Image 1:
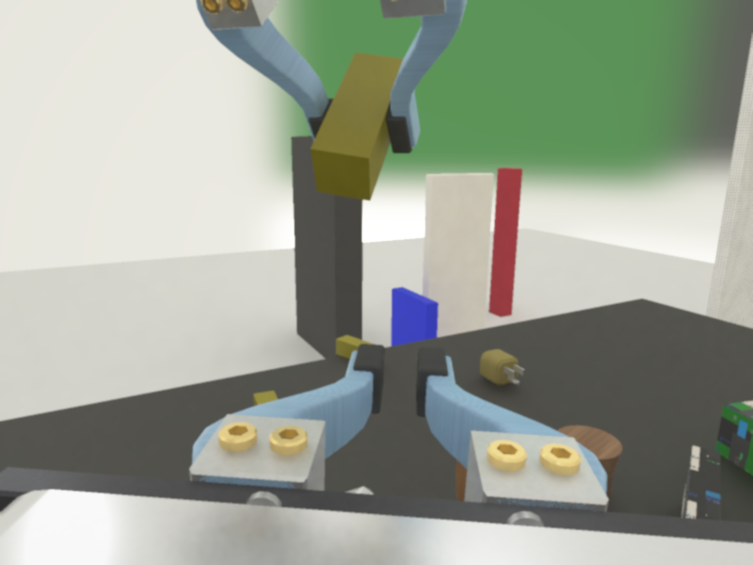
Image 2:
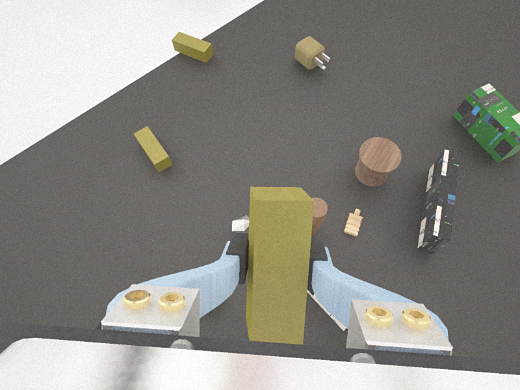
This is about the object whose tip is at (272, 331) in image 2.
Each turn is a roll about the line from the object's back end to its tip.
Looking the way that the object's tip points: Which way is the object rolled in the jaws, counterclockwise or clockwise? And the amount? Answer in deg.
counterclockwise, 11 degrees

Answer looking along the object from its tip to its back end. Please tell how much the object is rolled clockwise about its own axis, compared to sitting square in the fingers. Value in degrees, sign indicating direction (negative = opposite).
+11

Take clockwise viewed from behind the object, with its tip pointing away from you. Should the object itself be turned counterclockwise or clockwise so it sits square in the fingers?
clockwise
